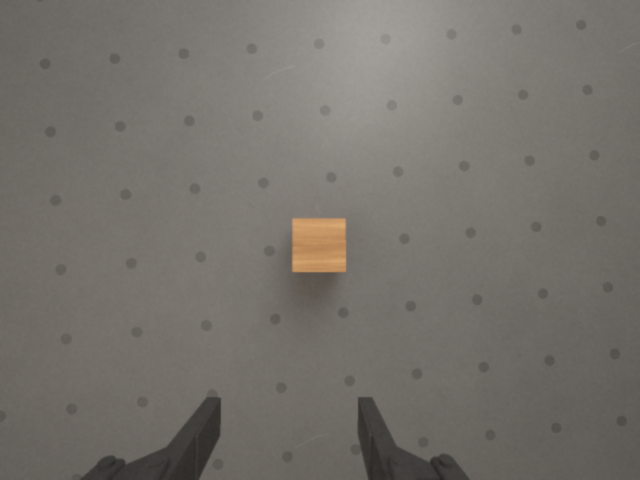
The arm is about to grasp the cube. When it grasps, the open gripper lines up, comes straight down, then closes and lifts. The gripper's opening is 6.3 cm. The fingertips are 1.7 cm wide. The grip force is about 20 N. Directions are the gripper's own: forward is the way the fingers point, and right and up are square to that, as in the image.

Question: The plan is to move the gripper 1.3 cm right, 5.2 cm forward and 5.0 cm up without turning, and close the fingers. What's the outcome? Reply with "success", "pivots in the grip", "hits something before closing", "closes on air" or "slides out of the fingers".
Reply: closes on air
